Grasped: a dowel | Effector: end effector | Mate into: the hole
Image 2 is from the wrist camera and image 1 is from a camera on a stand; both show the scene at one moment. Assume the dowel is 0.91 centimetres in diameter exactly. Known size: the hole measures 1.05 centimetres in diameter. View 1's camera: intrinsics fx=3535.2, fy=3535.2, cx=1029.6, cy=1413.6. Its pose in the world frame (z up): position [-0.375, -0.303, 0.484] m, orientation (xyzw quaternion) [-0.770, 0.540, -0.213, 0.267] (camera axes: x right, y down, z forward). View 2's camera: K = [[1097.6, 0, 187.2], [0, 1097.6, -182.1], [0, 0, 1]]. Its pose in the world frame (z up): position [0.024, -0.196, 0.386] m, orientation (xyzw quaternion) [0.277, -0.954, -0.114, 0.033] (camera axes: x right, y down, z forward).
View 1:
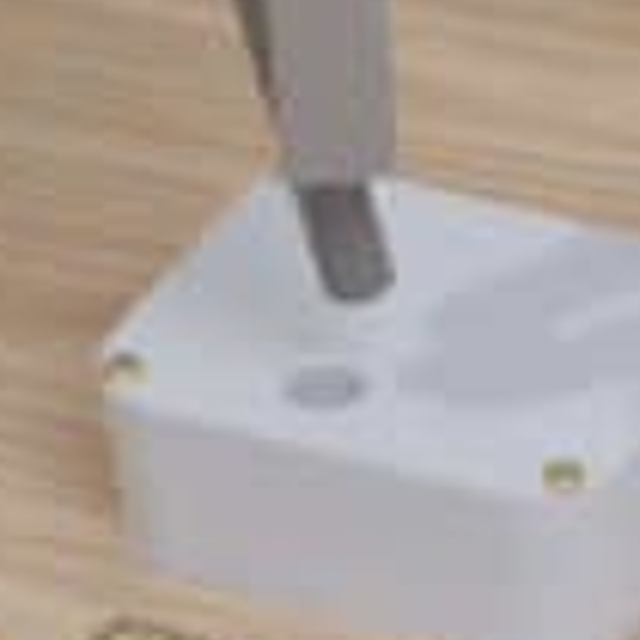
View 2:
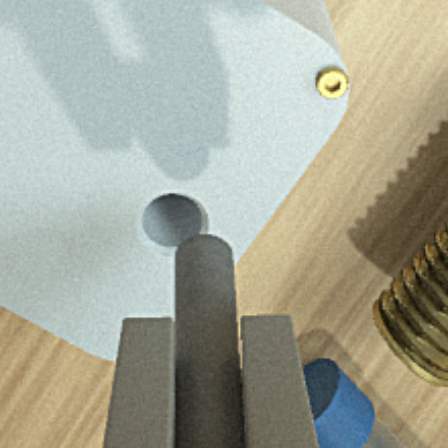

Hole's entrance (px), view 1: (323, 381)
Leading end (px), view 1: (360, 286)
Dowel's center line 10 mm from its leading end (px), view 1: (339, 216)
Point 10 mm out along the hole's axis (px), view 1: (314, 312)
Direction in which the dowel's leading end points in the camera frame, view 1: [0.11, 0.60, 0.79]
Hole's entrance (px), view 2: (172, 224)
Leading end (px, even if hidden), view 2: (203, 253)
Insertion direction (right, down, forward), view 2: [0.00, -0.23, 0.97]
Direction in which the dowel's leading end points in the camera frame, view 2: [-0.01, -0.38, 0.92]
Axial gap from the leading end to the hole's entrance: 16.3 mm
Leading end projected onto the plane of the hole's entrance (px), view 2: (202, 193)
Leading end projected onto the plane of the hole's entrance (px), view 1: (374, 400)
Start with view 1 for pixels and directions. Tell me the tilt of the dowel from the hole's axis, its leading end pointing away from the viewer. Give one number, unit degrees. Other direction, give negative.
0.9
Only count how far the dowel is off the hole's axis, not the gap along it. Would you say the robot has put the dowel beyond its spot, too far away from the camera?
No
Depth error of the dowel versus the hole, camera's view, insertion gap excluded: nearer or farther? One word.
nearer
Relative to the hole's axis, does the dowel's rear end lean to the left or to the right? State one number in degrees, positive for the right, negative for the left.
-8.8
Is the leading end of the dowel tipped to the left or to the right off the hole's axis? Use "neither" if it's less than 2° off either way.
Right
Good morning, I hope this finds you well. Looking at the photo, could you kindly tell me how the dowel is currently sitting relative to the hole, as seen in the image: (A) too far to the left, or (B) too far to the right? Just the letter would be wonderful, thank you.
B
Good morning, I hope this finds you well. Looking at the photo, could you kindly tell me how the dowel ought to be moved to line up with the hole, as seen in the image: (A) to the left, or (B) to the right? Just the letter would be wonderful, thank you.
A
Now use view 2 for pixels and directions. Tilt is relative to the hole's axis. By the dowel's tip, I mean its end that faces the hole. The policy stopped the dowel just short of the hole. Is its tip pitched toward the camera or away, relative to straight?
Its tip is pitched toward the camera.
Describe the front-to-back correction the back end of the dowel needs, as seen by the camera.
Leaning toward the camera
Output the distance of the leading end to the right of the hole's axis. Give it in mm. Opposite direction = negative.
5.1
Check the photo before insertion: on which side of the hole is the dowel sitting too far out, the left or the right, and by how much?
The right, 5.1 mm
